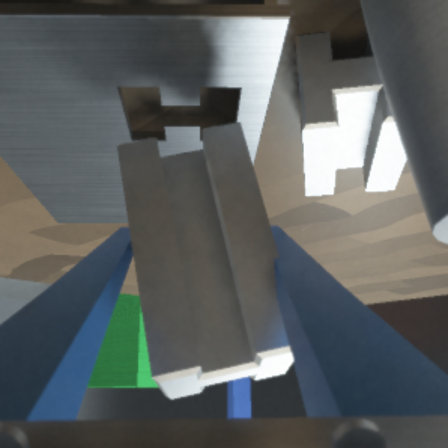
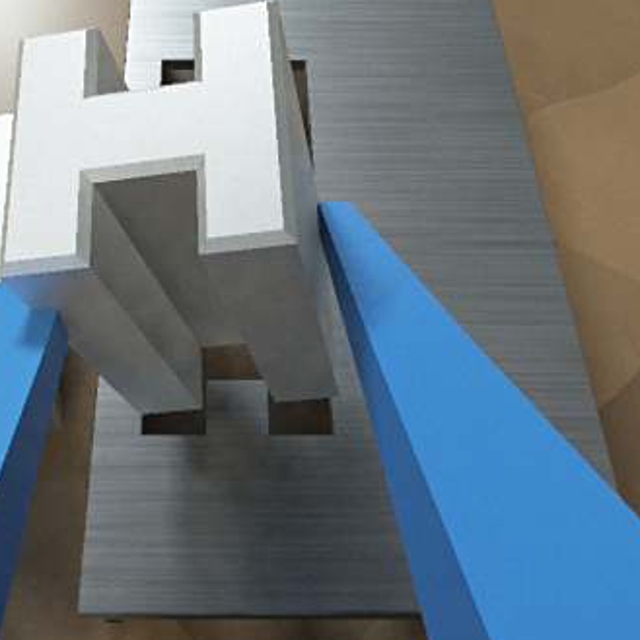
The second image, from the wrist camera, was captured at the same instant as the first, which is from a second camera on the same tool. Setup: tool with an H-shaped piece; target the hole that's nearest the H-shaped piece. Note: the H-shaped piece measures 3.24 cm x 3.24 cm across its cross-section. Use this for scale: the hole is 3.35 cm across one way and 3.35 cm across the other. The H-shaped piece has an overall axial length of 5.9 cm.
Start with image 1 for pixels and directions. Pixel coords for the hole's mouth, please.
[181, 116]

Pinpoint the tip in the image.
[182, 161]

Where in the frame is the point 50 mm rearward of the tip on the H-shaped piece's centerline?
[220, 337]

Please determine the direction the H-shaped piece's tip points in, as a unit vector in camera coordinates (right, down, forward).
[-0.21, -0.86, 0.47]

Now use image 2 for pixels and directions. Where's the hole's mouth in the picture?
[236, 347]

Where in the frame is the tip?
[235, 313]

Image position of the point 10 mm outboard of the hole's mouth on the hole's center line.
[237, 322]

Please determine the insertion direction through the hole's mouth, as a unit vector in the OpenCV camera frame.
[-0.01, 0.58, 0.81]

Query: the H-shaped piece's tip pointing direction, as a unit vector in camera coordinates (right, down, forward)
[0.19, 0.46, 0.87]

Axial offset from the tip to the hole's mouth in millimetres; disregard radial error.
15 mm

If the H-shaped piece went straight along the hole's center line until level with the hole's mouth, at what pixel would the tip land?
[234, 352]

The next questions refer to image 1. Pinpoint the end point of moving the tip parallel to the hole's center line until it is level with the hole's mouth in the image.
[182, 115]

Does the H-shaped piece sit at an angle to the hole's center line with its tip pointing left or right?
Left

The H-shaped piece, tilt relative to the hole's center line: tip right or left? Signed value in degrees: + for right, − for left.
-11

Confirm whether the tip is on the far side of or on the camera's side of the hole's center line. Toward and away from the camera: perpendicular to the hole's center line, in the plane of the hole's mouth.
Camera's side

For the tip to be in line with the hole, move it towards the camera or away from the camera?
Away

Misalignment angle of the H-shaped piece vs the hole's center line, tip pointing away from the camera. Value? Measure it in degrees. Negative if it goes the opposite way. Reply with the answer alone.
+8

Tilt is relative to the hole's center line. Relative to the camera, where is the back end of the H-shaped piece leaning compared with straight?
Toward the camera

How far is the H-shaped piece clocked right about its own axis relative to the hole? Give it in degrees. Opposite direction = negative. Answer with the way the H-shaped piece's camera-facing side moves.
-1

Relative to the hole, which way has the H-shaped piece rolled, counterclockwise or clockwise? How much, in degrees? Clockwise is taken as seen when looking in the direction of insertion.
Counterclockwise, 1 degree

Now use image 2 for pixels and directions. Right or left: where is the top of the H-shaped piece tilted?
left
